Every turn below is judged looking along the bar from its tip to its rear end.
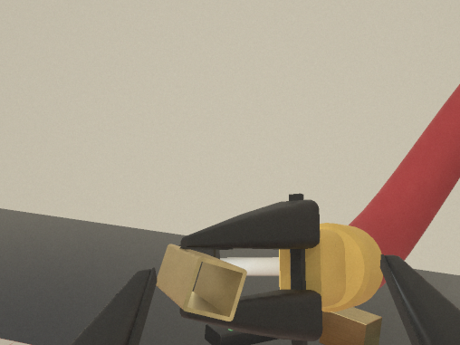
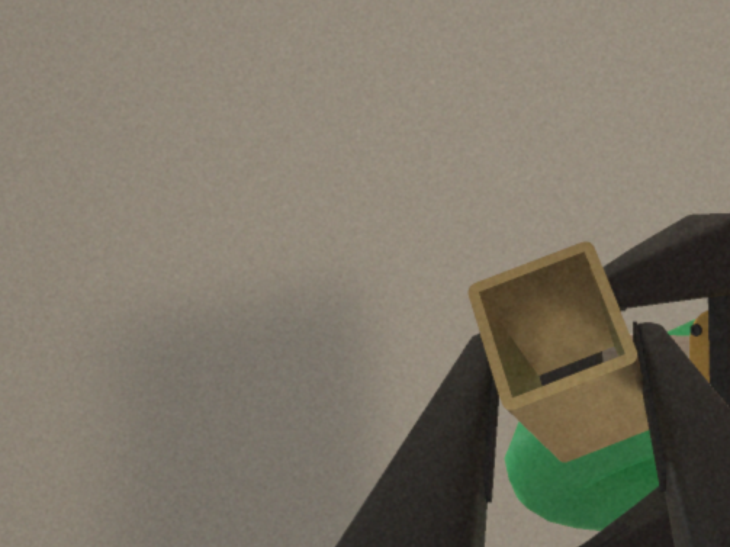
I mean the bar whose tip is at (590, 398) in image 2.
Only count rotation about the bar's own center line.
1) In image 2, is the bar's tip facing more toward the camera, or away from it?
away
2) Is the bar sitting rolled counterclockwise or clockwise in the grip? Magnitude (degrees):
clockwise, 16°
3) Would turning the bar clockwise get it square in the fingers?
no
